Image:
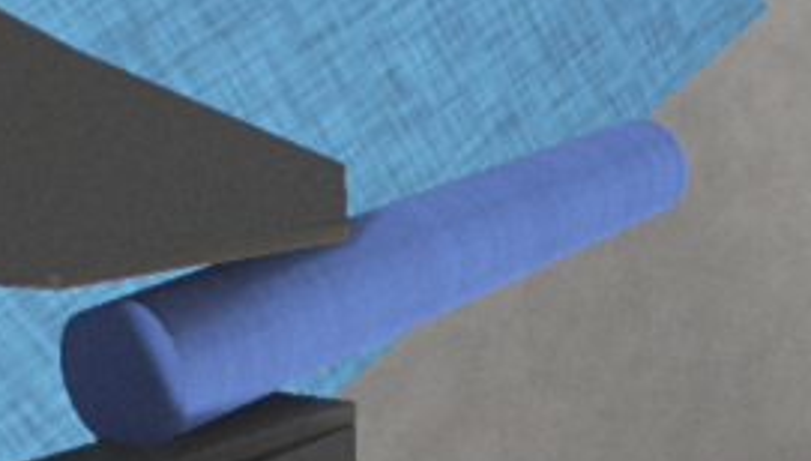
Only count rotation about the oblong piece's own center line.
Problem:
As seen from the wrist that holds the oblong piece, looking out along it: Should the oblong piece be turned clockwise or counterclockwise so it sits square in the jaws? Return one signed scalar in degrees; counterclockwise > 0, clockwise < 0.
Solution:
-12.6

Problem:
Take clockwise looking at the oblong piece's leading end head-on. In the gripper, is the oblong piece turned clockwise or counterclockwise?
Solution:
clockwise

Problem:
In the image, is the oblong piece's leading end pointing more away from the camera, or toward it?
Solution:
away

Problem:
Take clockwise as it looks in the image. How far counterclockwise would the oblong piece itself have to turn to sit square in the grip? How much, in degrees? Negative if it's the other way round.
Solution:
-12.6
